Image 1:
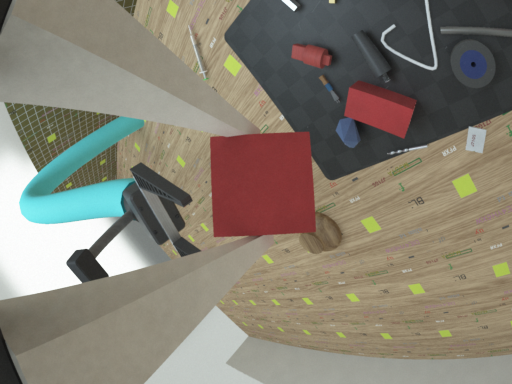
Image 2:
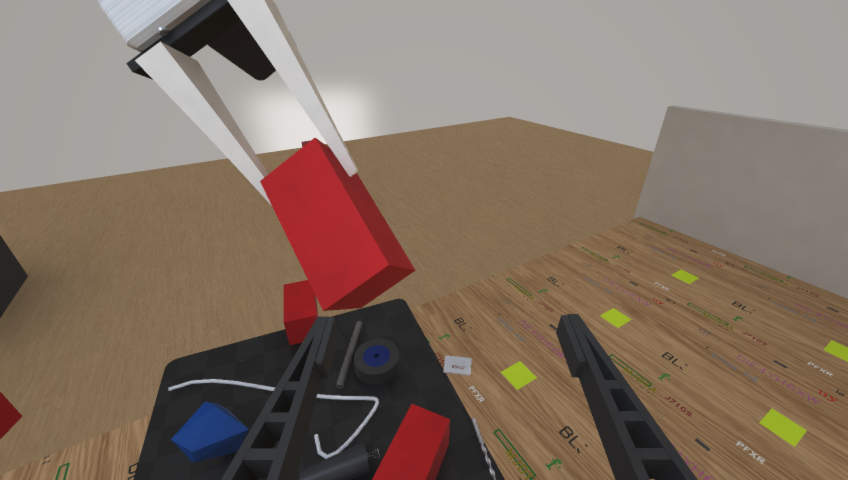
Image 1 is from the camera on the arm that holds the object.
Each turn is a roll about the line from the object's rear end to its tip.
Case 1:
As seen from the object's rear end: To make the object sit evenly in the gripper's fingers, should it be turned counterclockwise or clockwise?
Counterclockwise
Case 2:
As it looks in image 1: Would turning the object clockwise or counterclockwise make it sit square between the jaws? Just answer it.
Counterclockwise
